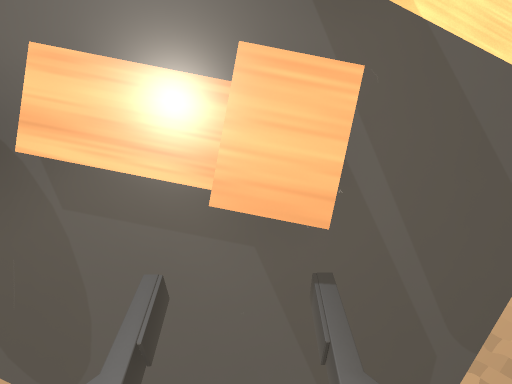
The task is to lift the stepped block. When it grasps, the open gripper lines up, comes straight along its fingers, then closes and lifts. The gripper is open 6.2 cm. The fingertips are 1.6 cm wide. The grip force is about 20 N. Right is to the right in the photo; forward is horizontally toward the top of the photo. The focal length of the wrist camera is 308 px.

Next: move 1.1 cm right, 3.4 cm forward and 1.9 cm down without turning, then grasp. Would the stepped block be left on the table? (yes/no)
no
